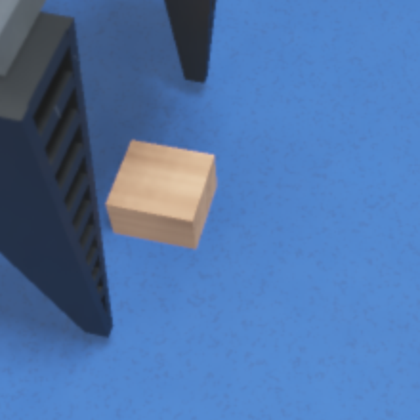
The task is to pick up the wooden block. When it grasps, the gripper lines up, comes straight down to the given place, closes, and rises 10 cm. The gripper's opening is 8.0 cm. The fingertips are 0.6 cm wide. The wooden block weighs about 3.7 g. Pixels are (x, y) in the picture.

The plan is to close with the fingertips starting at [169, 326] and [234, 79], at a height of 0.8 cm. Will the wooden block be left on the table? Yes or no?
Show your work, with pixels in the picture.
Way in: clear.
The fingers overlap it by 0.5 cm from their tips.
Width at the pads: 2.0 cm
Once gripped, the pads press on it head-on.
Weight: about 3.7 g
Center of mass: [163, 194], 1.0 cm horizontally from the middle of where it's gripped
The pads can hold that.
Answer: No
